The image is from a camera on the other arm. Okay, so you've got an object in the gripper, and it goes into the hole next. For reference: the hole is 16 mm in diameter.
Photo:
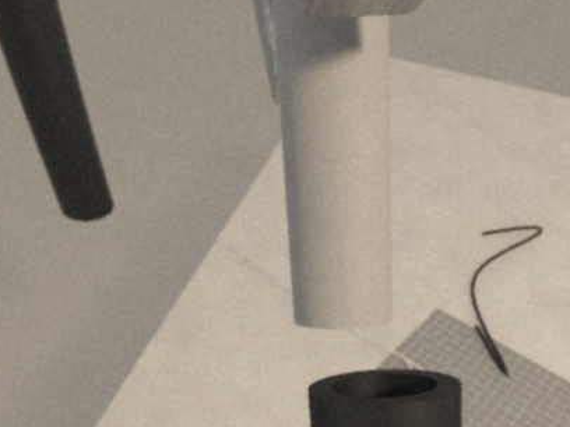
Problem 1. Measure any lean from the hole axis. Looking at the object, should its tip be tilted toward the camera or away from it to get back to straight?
toward
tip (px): (343, 320)
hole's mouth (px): (385, 384)
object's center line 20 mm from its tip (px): (337, 170)
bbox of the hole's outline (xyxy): [331, 373, 437, 398]
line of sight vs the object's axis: 80.1 degrees
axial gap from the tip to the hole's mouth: 10.1 mm
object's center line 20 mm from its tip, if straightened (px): (335, 171)
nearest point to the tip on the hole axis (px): (382, 317)
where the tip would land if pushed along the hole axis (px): (347, 388)
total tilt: 3.2 degrees
